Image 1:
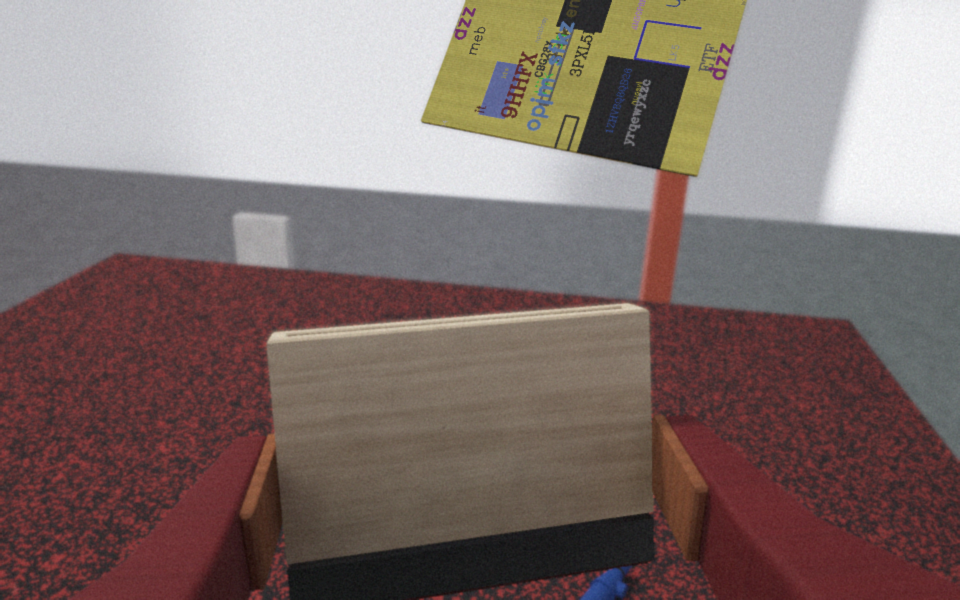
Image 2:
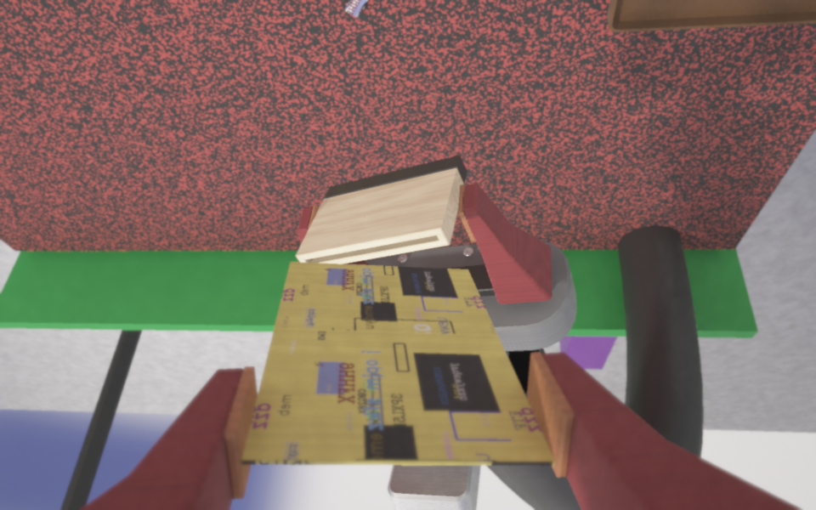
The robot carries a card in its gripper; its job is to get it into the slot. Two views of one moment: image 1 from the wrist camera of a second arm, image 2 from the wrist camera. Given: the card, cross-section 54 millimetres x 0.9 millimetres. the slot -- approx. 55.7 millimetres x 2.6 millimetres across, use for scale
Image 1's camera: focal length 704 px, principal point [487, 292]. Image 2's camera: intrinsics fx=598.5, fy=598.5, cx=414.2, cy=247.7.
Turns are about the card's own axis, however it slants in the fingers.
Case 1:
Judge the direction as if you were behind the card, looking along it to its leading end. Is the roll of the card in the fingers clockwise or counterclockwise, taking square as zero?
Clockwise
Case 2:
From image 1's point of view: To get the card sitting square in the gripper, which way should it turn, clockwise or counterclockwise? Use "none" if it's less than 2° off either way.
Clockwise
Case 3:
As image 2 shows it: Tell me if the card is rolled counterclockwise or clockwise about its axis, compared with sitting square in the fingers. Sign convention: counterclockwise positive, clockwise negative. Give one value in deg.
-5
